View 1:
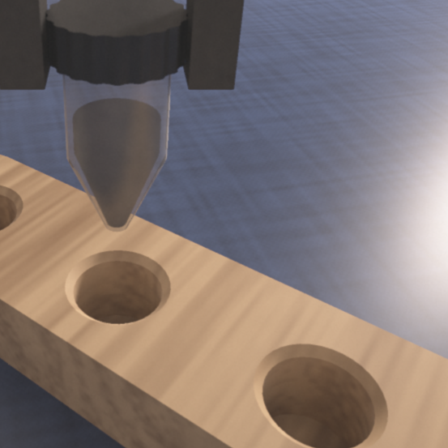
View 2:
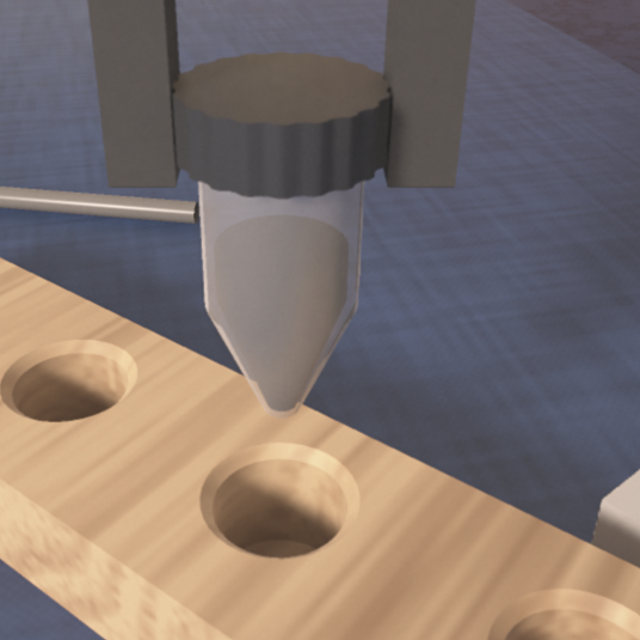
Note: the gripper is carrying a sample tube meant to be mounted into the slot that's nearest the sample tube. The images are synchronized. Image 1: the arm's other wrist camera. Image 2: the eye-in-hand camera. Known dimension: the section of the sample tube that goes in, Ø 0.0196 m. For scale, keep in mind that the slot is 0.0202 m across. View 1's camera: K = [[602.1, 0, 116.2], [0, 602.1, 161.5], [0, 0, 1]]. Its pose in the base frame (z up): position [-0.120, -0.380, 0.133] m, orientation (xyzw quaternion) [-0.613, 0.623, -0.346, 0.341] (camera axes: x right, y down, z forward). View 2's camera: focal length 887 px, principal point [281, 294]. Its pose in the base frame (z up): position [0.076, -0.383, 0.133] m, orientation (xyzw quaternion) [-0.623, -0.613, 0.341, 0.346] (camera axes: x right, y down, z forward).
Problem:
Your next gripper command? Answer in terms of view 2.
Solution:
It's lined up and straight, so slide it straight in.
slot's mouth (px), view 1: [117, 284]
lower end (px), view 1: [116, 224]
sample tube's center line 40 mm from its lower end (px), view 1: [116, 43]
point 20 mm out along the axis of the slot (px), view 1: [118, 213]
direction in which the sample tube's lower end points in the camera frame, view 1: [0.00, 0.85, 0.53]
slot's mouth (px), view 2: [279, 496]
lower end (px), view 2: [281, 406]
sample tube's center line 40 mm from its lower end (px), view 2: [281, 132]
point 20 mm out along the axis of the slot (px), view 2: [279, 389]
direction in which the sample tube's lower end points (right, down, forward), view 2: [0.00, 0.85, 0.53]
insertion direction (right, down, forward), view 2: [0.00, 0.85, 0.53]
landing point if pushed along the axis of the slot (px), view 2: [281, 496]
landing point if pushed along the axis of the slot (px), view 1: [116, 284]
